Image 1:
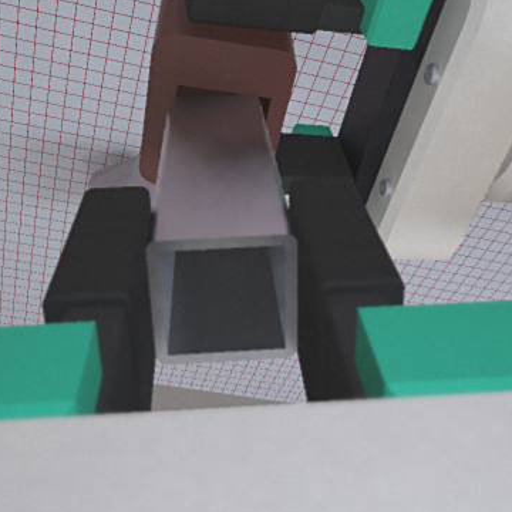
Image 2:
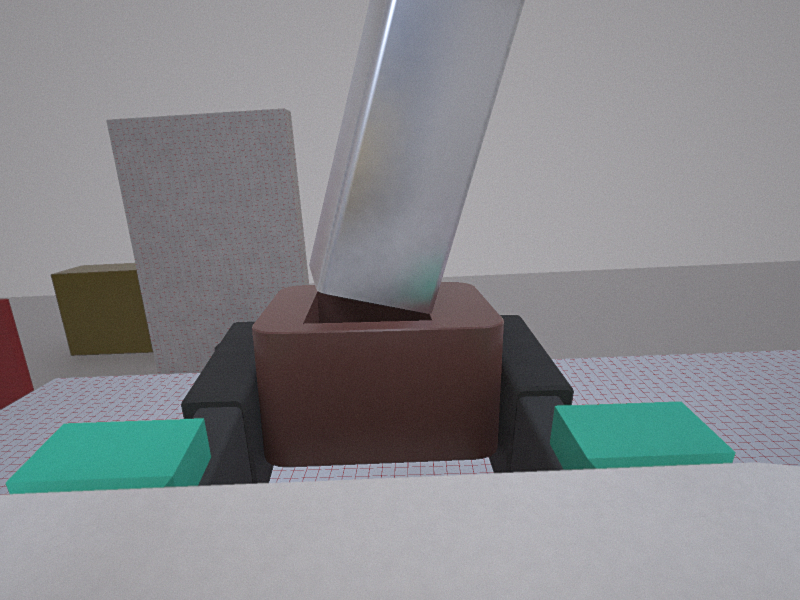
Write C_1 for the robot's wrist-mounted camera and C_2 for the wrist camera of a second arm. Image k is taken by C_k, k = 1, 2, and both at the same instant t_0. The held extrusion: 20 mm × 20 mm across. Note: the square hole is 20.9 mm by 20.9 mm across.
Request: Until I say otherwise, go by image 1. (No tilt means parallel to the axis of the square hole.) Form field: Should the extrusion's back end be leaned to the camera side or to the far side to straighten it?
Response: The back end should be leaned 16° to the far side.

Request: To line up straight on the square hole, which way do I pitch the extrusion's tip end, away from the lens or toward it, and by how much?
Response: Toward the lens, 16°

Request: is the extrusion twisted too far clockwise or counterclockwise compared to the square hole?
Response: counterclockwise

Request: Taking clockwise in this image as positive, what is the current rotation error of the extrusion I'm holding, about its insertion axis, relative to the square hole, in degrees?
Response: -11°

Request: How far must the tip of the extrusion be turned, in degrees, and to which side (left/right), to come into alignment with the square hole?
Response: 2 degrees, right

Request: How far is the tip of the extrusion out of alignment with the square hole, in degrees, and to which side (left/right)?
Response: 2 degrees, left
